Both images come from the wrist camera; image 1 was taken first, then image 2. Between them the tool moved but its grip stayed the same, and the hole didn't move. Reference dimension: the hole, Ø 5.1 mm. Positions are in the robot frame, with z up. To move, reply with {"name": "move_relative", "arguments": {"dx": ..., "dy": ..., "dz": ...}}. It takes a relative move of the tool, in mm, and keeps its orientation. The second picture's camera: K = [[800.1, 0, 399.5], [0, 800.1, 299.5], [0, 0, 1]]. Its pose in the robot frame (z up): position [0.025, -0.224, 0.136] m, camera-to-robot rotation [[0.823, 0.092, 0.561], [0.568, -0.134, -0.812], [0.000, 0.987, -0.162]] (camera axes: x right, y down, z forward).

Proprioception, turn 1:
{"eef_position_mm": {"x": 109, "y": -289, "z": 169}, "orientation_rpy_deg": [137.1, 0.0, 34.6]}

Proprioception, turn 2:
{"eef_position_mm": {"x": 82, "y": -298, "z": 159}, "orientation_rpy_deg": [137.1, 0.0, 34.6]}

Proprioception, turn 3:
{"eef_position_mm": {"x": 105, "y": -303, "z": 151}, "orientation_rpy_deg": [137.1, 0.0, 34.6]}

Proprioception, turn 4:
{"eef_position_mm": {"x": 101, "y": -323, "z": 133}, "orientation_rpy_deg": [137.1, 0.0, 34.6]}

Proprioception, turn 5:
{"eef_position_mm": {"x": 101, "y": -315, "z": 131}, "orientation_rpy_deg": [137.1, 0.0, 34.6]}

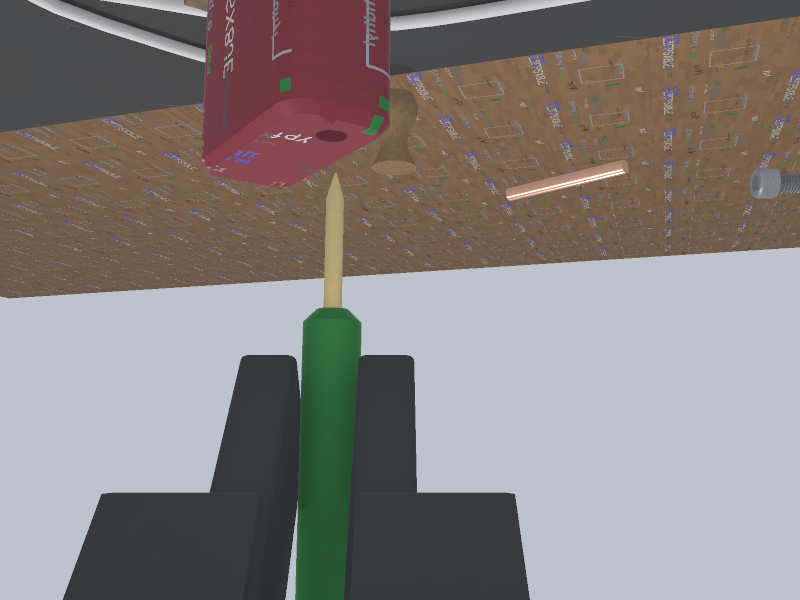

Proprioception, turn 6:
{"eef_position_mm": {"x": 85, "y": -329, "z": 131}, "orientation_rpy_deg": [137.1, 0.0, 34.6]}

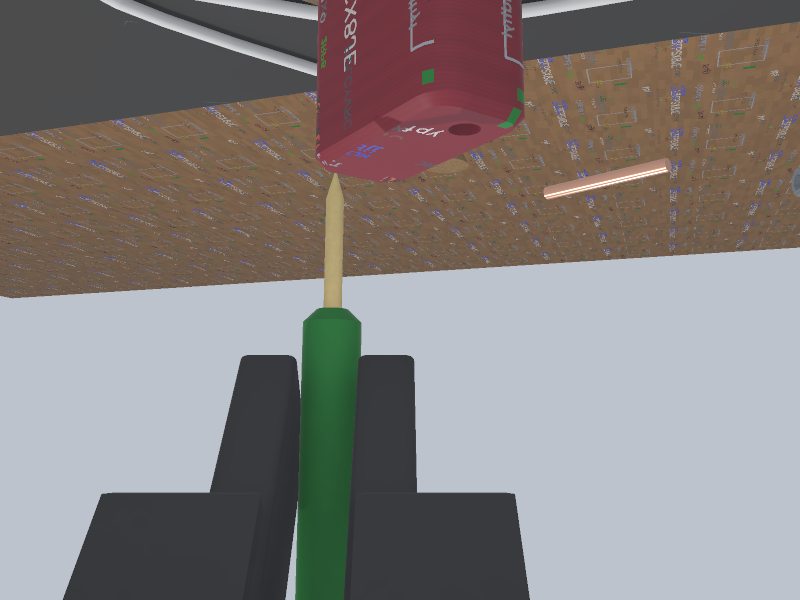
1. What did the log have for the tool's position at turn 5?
{"x": 101, "y": -315, "z": 131}
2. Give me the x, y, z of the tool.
{"x": 85, "y": -329, "z": 131}
